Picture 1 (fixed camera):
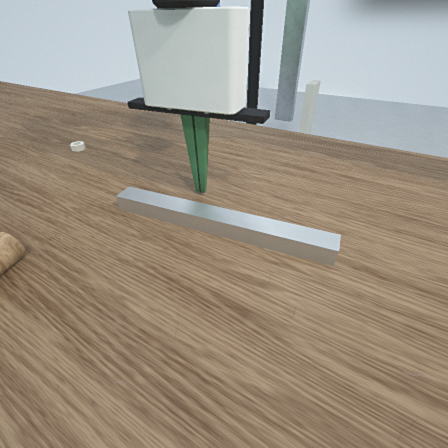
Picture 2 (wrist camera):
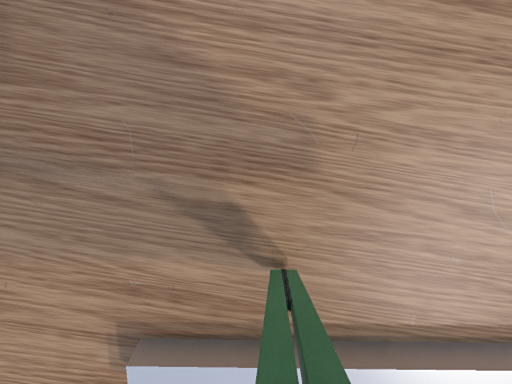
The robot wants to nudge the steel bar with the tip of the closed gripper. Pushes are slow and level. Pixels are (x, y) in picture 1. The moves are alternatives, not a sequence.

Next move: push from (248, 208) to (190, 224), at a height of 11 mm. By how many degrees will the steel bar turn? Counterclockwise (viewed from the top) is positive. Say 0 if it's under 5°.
0

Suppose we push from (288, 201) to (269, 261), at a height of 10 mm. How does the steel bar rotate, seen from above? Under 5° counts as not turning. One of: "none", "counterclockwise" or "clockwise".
clockwise

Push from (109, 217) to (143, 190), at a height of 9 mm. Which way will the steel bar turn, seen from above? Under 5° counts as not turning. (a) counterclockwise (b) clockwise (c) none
b

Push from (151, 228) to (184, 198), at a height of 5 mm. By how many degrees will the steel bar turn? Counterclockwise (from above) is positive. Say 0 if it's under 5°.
-19

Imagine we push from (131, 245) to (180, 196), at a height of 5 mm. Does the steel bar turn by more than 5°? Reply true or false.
true
